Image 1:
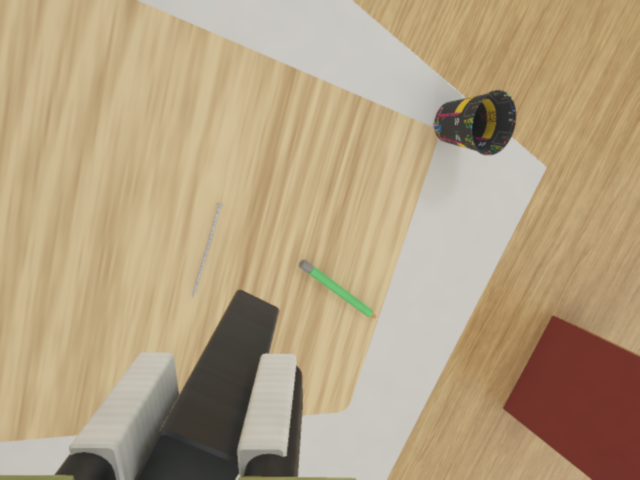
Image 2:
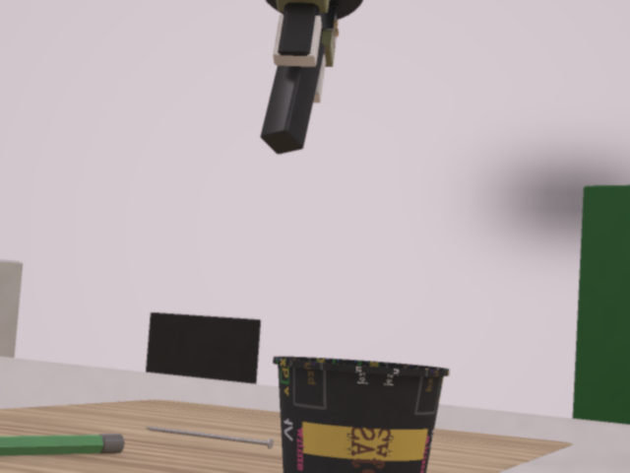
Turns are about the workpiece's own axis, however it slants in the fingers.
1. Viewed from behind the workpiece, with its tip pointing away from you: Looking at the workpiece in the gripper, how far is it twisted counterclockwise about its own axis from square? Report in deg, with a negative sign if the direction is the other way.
-27.7

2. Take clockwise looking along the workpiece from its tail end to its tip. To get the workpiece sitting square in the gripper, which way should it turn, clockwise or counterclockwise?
Counterclockwise

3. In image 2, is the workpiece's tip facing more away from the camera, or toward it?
Toward
